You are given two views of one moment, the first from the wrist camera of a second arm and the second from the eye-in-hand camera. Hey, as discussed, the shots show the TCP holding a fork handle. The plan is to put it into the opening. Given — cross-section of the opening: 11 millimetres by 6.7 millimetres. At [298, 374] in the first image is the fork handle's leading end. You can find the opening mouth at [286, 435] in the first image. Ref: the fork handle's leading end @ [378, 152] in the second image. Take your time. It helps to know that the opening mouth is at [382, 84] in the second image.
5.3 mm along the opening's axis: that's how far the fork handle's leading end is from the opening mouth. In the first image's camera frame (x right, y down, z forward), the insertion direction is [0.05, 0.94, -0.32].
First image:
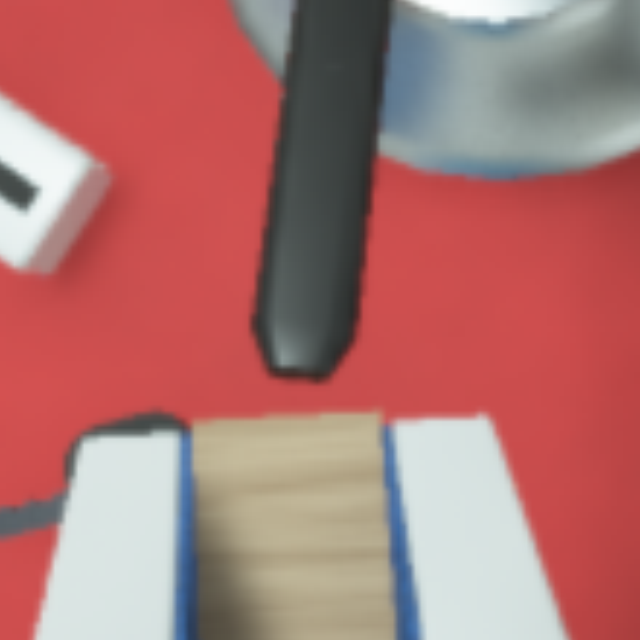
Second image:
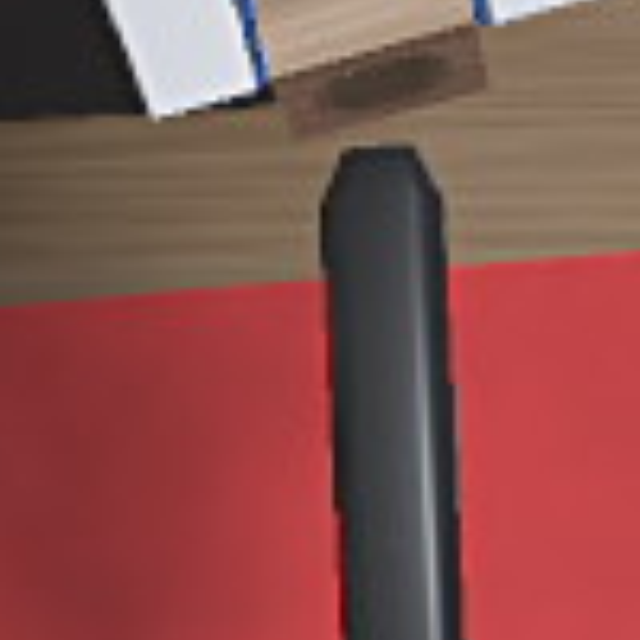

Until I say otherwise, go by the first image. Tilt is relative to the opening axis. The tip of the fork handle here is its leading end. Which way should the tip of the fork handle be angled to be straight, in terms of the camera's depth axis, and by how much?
Away from the camera, 3°
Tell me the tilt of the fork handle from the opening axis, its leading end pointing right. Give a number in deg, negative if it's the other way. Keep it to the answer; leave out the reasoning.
-9
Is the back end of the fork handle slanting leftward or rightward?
It slants rightward.
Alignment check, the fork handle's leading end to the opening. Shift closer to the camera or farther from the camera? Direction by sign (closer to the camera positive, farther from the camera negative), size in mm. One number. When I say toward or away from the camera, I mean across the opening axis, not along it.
-1
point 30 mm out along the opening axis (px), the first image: [270, 126]
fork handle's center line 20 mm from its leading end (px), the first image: [322, 174]
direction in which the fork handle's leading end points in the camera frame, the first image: [-0.11, 0.92, -0.37]
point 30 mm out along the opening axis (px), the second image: [462, 463]
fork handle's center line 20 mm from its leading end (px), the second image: [391, 417]
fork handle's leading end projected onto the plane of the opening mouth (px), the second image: [364, 85]
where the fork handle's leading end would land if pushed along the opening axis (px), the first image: [301, 432]
